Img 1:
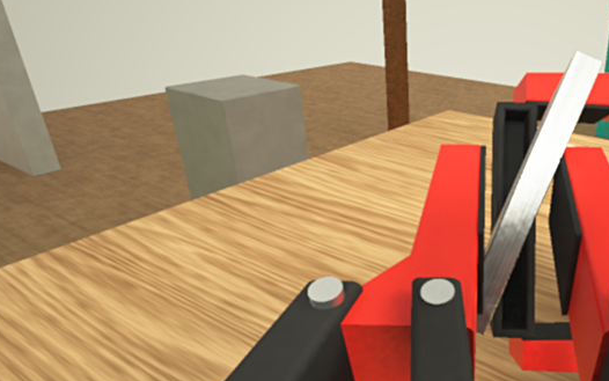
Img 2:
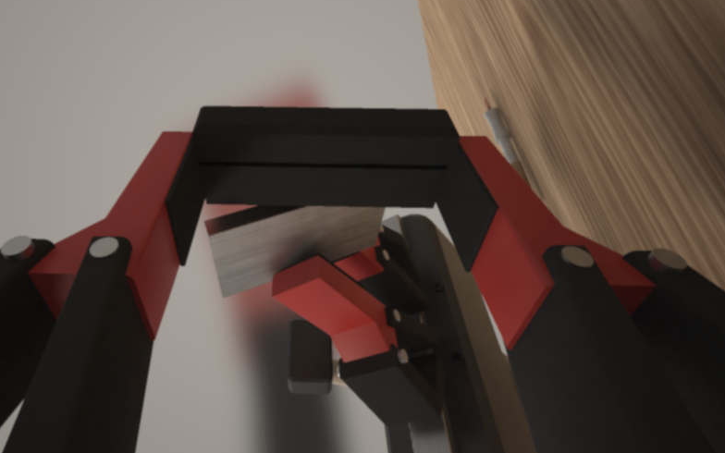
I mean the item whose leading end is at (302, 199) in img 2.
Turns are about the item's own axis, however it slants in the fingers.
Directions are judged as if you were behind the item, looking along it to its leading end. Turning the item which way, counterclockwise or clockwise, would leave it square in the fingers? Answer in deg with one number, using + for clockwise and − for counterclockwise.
-23
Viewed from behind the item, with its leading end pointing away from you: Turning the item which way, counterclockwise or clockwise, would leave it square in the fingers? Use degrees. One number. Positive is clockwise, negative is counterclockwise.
-23
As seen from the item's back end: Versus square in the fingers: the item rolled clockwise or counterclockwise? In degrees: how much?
clockwise, 23°
